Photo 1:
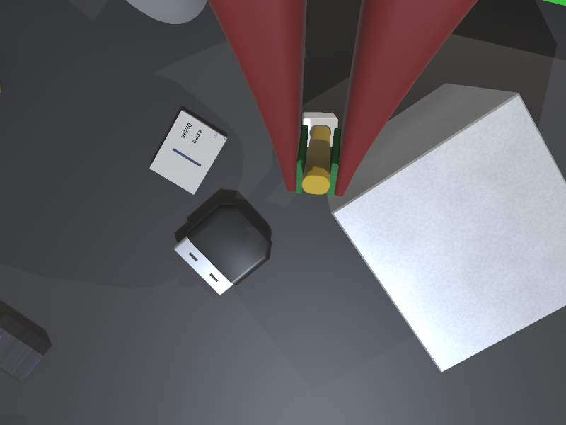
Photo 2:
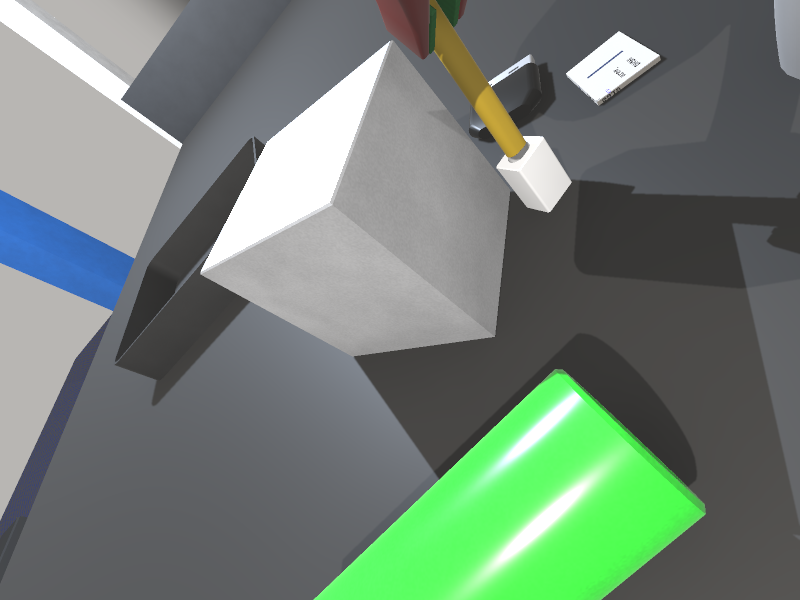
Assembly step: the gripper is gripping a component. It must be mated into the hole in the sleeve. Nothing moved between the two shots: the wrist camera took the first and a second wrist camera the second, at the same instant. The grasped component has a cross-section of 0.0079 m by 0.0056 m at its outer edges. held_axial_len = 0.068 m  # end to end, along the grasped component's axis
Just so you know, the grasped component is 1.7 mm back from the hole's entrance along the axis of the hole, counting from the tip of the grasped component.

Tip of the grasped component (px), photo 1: (320,132)
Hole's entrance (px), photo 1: (320,132)
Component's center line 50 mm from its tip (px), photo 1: (317,167)
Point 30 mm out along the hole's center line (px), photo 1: (324,144)
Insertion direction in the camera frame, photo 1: [0.02, -0.30, 0.95]
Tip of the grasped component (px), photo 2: (516,149)
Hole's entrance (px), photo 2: (518,152)
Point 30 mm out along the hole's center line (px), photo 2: (470,83)
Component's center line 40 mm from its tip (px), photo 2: (448,46)
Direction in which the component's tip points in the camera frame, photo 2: [0.64, 0.56, 0.53]
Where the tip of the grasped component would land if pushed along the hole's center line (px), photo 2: (518,152)
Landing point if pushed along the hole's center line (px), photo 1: (320,132)
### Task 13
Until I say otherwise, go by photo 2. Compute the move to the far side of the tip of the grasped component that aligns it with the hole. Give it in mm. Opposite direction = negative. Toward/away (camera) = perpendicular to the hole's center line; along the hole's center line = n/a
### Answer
0.3
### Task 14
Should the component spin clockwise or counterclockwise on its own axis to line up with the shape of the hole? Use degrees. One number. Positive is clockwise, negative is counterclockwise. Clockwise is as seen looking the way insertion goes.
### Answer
-3.6
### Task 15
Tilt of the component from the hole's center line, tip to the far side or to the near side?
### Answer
Near side
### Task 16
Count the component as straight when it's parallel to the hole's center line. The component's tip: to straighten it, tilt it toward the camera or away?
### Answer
Away, by 6.1°.
